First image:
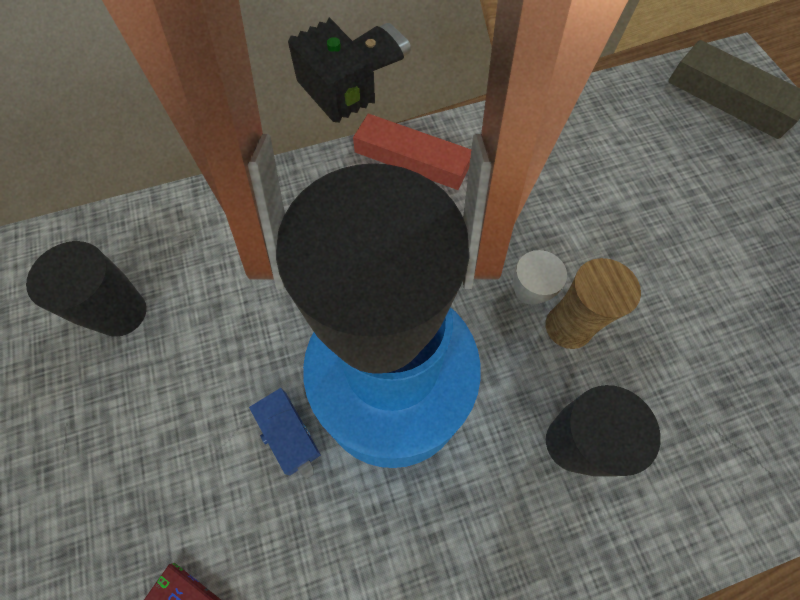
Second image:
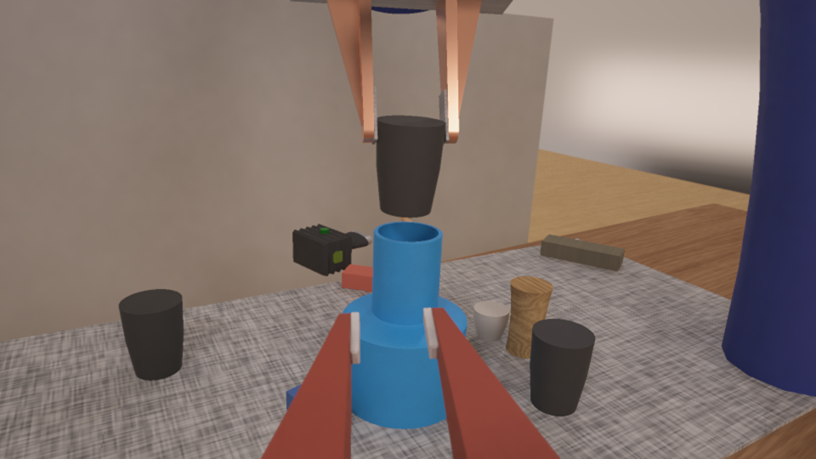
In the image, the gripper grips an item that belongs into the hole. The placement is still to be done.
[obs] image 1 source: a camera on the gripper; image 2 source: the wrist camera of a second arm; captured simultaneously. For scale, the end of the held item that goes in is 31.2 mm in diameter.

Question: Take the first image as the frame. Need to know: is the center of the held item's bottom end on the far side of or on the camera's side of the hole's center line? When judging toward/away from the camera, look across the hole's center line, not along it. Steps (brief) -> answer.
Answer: The first image: bottom at [377, 324], hole at [391, 319]
The second image: bottom at [405, 209], hole at [408, 231]
Let g be the gap along the axis, d the offset away from the first image's camera, and s the offset to the right in the first image
s ≈ -3.7 mm
In the first image it looks -1.3 mm out along the axis: 0.36 g + 0.93 d + 0.04 s = -1.3
In the second image it looks 11.0 mm out along the axis: 0.95 g + 0.3 d + 0.08 s = 11.0
Solving: g = 14.0 mm, d = -6.7 mm
Answer: camera's side
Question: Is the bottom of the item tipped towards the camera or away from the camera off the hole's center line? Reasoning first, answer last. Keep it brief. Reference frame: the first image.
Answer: Bottom at [377, 324]
30 mm back along its center line: [375, 277]
If it were straight, that would be at [373, 271]
The difference has a component of 5.4 px towards the camera
At about 4.5 px/mm, that's 5.4 / 4.5 = 1.2 mm
Its back end leans asin(1.2 / 30) = 2° that way, so its bottom points away from the camera
Answer: away
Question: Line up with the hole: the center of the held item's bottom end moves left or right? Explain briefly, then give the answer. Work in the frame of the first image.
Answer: Bottom at [377, 324], hole at [391, 319]
Gap along the axis ≈ 14.0 mm
Pushed straight in, it lands at [379, 342]
Its miss has a component of 13.0 px left
Scale that way ≈ 3.48 px/mm
Offset = 13.0 / 3.48 = 3.7 mm
Answer: right
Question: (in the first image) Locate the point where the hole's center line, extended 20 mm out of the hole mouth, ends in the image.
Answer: [390, 291]
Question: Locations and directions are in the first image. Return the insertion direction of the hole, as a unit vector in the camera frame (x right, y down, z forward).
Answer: [0.00, 0.39, 0.92]
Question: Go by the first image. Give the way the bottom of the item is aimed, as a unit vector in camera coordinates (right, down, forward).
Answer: [-0.01, 0.35, 0.94]
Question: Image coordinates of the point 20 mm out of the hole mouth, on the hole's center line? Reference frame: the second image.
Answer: [409, 194]
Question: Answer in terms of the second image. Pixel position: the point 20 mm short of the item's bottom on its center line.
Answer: [407, 170]
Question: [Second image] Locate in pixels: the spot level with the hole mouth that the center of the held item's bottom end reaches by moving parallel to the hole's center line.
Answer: [404, 235]
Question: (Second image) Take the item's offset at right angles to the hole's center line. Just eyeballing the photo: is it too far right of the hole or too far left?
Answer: It's too far left.
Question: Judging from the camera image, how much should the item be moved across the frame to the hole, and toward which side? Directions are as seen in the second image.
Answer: 1.9 mm toward the right
